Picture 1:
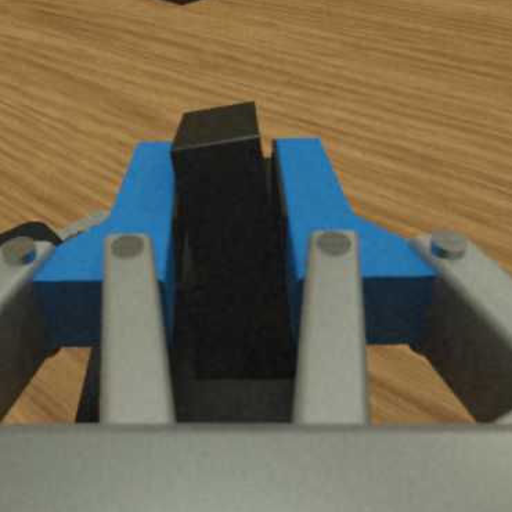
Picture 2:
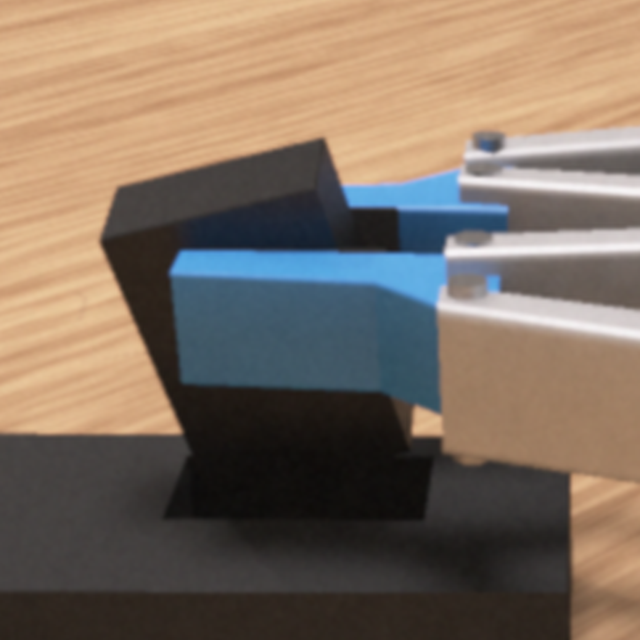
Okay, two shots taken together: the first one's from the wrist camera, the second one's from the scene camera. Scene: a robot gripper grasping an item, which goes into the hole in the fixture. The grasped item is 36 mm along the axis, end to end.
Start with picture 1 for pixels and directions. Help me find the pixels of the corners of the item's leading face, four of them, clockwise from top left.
(214, 273), (279, 264), (290, 334), (209, 344)
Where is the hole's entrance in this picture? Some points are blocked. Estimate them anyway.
(247, 313)
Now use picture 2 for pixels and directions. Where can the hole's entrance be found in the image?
(302, 486)
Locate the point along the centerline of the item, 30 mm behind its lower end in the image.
(231, 233)
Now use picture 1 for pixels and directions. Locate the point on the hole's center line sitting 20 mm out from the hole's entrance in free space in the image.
(247, 236)
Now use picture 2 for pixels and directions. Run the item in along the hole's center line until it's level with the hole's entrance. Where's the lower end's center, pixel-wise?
(317, 486)
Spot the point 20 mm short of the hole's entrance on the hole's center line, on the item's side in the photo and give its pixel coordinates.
(290, 337)
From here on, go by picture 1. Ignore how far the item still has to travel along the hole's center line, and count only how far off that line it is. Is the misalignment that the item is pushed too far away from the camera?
No
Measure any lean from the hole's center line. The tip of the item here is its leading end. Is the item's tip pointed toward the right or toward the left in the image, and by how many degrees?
Toward the right, 8.9°
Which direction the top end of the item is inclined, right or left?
It is inclined to the left.
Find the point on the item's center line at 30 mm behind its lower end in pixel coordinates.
(222, 155)
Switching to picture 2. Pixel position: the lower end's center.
(314, 445)
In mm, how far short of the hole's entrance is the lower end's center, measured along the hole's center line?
5.6 mm
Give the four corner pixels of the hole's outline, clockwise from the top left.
(186, 454), (434, 456), (424, 520), (161, 519)
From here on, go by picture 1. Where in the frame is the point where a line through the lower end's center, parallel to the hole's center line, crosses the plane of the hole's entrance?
(248, 320)
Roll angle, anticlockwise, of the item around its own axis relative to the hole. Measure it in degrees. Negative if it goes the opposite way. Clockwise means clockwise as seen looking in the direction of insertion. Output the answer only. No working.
0.0
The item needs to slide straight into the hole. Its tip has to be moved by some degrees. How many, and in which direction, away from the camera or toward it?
14.1 degrees, away from the camera.
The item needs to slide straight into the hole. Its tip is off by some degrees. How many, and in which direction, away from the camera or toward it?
14.1 degrees, toward the camera.
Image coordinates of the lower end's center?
(248, 300)
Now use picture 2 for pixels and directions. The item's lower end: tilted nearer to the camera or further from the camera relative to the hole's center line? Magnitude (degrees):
further, 6.5 degrees
